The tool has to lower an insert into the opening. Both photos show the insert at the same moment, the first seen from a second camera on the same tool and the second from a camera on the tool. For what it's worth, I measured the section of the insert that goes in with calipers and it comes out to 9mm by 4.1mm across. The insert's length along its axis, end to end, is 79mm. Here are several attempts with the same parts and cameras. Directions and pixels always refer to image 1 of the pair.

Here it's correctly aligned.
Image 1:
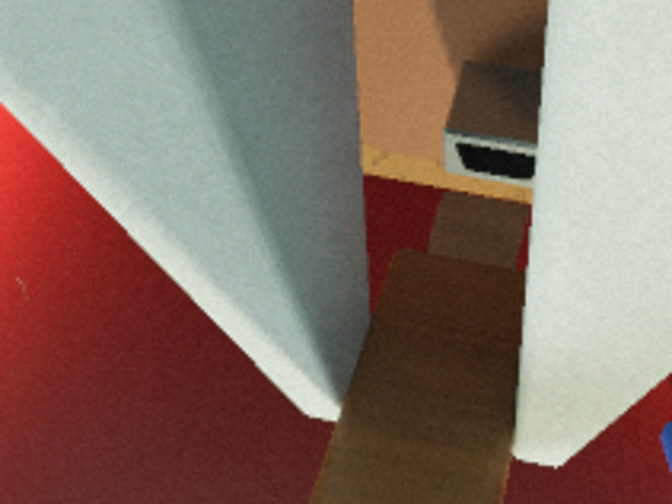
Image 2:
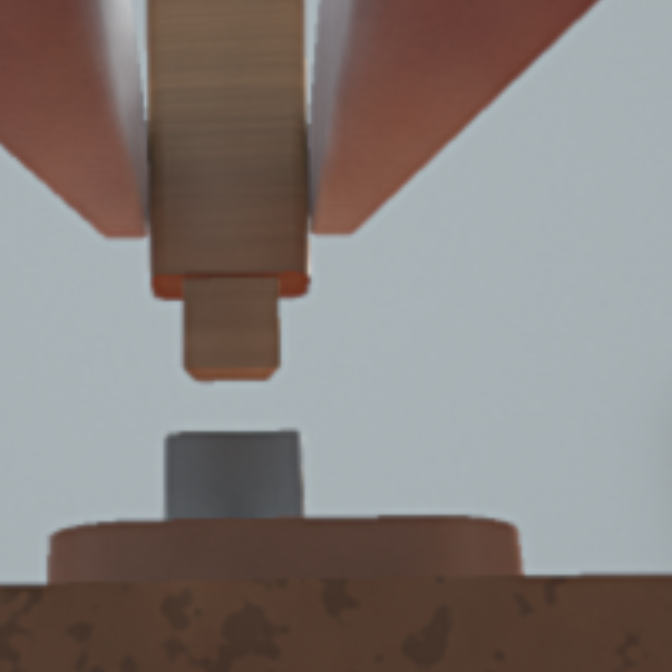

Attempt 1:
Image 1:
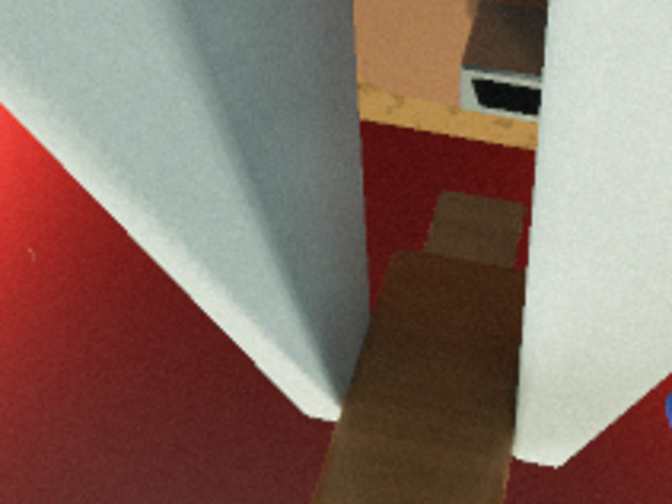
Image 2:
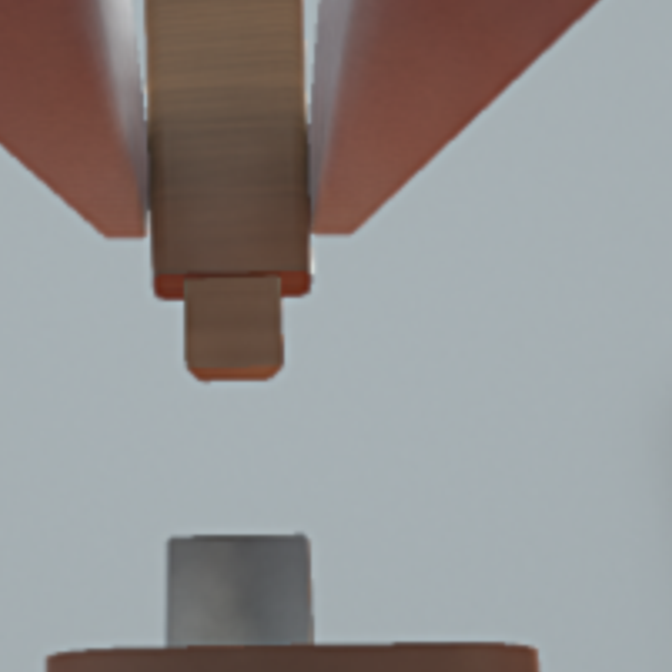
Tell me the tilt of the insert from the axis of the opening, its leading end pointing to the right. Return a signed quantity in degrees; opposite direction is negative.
-0.7
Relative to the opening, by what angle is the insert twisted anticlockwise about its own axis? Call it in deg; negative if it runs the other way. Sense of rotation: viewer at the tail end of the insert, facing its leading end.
0.0
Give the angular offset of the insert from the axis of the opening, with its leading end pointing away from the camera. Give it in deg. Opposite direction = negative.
-0.1
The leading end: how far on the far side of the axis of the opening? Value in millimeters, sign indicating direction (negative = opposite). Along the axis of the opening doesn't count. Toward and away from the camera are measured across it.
0
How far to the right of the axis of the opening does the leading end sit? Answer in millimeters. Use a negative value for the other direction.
0
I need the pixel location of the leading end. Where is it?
x=483, y=208
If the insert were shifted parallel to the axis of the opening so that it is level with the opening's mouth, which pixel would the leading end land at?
x=512, y=98

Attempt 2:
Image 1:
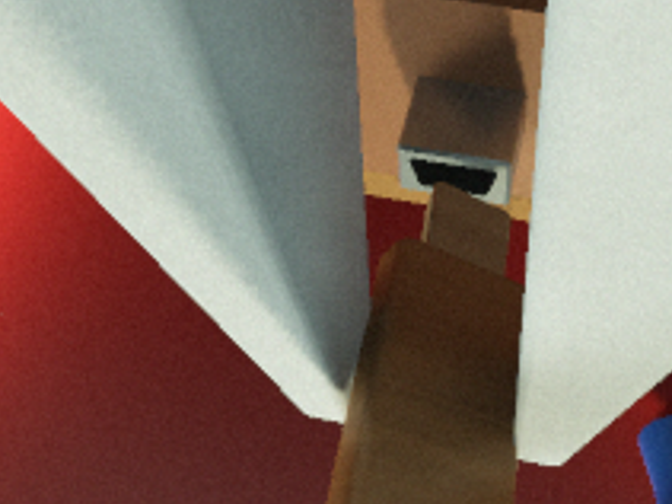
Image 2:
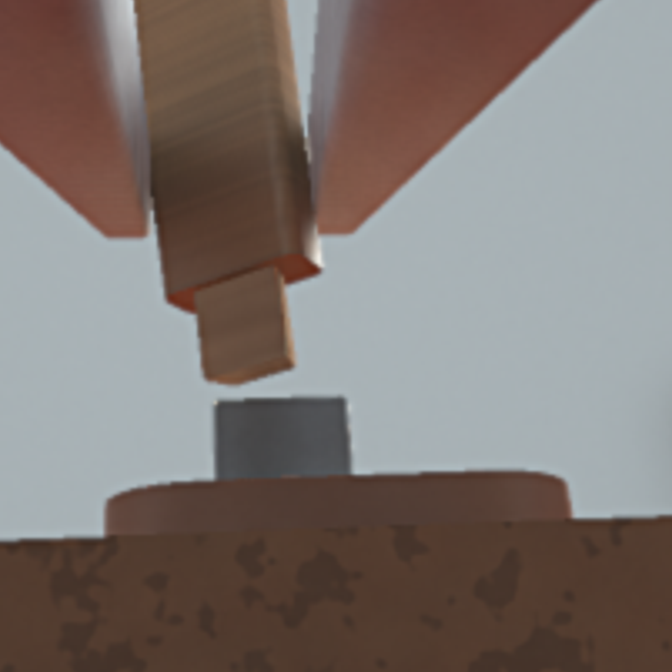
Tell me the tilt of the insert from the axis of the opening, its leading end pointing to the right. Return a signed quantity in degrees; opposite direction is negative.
-4.6
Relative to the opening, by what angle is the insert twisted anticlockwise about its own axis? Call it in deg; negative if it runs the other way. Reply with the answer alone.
-30.3
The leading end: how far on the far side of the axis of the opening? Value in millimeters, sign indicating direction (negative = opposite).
0
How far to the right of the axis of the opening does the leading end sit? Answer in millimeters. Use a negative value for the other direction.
2
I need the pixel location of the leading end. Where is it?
x=465, y=206
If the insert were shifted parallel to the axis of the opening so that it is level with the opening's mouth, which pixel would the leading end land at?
x=472, y=180

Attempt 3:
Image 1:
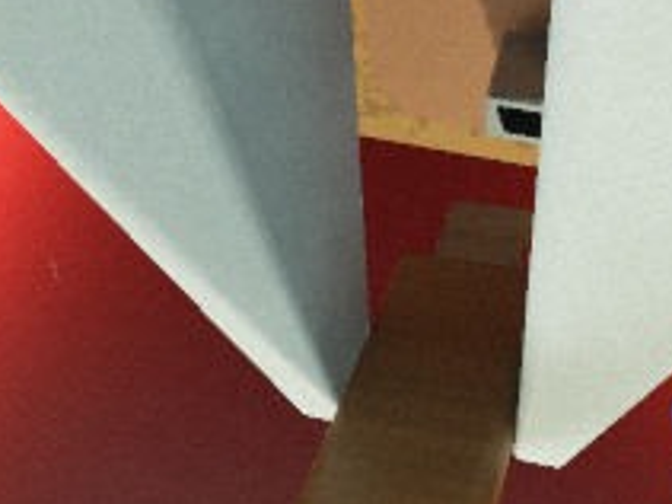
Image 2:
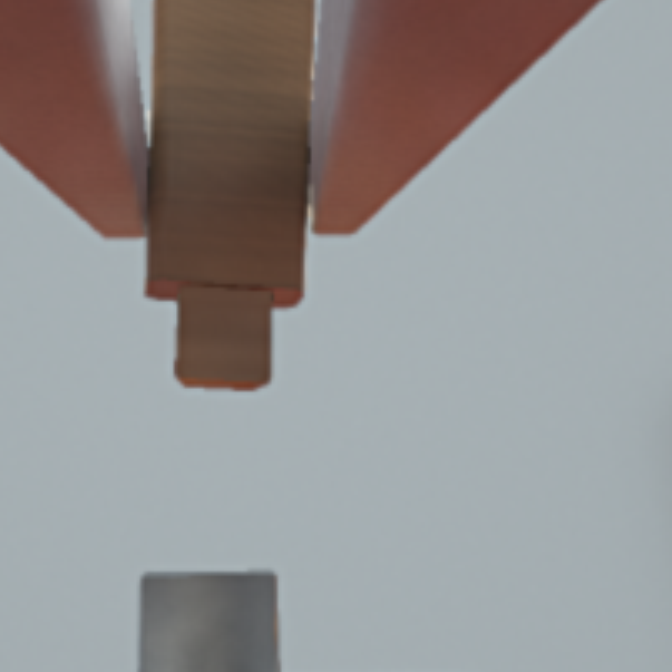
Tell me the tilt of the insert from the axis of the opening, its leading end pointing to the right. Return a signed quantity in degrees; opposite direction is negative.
3.2
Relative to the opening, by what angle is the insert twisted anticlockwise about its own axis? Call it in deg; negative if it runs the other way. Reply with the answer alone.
7.9
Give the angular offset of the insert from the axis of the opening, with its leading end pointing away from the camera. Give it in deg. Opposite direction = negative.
4.8
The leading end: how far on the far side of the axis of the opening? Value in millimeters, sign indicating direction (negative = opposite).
-4
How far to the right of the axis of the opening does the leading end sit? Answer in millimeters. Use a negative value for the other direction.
-2
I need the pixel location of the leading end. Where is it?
x=495, y=219
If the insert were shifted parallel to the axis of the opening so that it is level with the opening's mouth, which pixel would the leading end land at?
x=527, y=98
